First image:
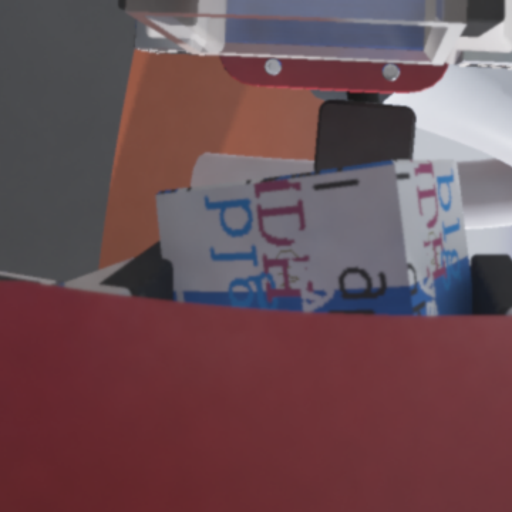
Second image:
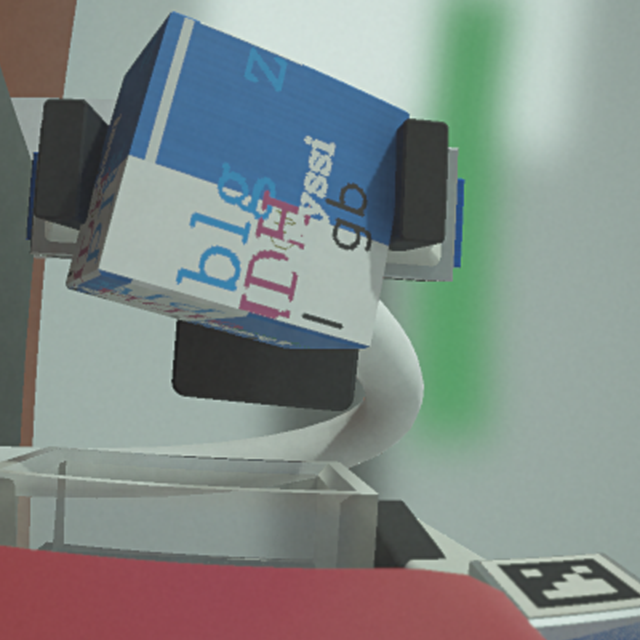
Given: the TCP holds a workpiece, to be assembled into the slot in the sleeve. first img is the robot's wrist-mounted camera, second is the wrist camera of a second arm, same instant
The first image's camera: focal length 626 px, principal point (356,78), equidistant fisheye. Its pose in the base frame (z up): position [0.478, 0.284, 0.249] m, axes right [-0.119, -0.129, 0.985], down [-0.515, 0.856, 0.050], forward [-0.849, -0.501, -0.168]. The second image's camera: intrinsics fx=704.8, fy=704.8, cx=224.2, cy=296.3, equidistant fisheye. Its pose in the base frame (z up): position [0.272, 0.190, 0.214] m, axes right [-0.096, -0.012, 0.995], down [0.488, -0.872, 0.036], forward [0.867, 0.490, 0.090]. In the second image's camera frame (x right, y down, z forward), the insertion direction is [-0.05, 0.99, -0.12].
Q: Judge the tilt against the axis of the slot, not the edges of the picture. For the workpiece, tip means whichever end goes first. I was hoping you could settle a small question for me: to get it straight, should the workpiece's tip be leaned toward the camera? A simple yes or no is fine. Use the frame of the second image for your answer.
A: No

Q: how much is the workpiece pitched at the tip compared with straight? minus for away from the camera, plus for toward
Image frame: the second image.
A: +2°

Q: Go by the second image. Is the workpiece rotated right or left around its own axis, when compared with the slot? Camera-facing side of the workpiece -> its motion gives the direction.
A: right

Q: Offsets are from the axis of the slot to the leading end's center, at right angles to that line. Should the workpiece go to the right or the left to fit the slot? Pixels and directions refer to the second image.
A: It should go to the left.

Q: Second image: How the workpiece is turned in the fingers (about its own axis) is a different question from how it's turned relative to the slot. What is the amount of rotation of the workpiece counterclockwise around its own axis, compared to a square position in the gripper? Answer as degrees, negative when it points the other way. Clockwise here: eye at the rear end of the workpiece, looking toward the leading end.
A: 24

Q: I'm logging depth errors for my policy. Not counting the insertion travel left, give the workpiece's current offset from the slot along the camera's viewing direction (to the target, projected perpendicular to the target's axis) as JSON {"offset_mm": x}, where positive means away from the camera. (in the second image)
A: {"offset_mm": 4.0}

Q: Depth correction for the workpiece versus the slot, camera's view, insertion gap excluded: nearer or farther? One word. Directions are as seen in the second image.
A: nearer

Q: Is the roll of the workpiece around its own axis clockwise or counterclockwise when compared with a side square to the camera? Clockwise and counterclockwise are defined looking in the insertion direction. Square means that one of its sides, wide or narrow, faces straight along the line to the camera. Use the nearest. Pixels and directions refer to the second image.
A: counterclockwise

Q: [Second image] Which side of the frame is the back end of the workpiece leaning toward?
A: Right

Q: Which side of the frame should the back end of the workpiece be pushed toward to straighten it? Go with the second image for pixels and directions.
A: Left

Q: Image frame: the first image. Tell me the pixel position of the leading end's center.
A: (307,176)

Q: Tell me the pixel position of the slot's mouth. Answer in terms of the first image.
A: (303,41)

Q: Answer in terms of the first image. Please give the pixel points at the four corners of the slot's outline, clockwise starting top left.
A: (158,18), (435,28), (423,60), (205,50)

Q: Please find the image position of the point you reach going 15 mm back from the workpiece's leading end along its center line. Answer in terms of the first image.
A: (317,260)

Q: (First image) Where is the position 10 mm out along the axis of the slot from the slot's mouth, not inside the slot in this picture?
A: (300,93)

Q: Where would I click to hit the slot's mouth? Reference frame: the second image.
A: (184,468)

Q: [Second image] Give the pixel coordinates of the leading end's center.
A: (209,318)

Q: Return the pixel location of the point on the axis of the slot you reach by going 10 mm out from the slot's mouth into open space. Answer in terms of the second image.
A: (186,407)

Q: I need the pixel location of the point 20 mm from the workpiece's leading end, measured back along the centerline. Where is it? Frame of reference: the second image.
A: (234,206)

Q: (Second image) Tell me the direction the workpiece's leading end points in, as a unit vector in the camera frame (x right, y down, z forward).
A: [-0.22, 0.96, -0.15]

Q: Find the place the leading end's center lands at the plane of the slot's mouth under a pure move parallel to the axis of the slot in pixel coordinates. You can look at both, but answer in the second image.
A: (202,466)

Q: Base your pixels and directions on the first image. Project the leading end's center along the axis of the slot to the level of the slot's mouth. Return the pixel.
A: (315,37)

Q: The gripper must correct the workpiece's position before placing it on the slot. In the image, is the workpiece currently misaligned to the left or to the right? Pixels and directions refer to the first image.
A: To the right

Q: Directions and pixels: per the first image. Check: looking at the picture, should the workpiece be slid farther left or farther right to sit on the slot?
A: Farther left
